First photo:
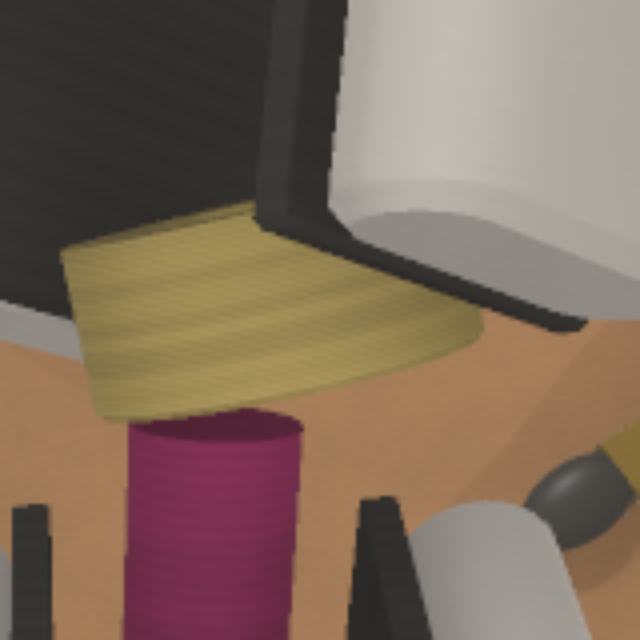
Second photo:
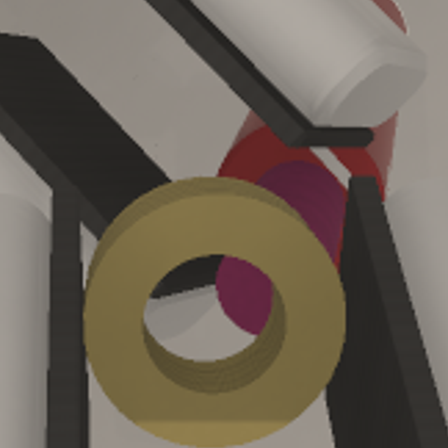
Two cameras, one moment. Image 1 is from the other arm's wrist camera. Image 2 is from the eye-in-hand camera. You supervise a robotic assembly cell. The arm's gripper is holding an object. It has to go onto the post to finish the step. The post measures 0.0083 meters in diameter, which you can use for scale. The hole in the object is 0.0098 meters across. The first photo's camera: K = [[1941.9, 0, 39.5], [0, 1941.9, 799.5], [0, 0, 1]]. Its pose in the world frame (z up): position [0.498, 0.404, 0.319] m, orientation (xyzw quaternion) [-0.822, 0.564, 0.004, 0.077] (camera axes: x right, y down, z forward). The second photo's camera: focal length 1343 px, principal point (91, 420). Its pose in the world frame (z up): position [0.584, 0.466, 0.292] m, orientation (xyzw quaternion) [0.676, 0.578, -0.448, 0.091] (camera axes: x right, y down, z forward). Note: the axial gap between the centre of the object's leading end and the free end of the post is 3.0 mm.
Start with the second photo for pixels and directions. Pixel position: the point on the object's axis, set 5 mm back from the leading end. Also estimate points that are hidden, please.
(211, 315)
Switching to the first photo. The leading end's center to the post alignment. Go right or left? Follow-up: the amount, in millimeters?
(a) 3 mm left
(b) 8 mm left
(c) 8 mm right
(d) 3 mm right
a
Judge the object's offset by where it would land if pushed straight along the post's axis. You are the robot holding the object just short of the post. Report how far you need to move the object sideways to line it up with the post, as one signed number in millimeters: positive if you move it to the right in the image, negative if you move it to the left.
-3 mm
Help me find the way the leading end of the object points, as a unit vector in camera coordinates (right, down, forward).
[0.22, 0.93, 0.29]
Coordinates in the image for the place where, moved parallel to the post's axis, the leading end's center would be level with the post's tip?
(283, 439)
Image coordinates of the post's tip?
(215, 423)
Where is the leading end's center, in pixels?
(287, 375)
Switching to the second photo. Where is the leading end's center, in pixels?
(206, 297)
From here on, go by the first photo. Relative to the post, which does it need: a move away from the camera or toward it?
away
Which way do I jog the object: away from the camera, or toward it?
away
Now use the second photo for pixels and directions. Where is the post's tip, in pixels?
(271, 286)
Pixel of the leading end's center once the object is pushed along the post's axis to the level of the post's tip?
(212, 283)
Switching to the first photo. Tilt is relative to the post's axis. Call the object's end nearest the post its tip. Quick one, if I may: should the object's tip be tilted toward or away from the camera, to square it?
Away
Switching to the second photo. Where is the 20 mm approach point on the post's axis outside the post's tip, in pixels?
(234, 400)
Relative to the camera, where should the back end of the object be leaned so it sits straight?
Away from the camera
